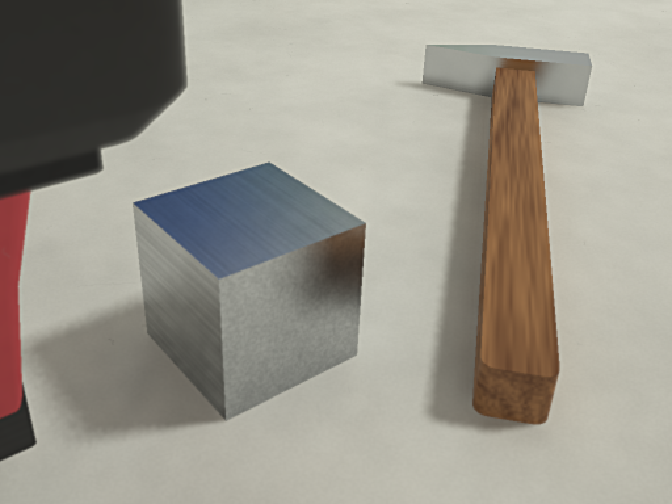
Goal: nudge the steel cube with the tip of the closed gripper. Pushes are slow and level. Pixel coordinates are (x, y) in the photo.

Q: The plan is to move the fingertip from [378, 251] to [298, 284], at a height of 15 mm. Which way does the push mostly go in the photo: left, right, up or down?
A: left

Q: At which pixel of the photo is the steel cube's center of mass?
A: [249, 281]

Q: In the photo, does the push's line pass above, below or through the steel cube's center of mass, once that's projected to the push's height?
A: Through it

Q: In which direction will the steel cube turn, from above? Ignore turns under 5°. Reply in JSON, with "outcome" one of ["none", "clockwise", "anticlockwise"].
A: {"outcome": "none"}
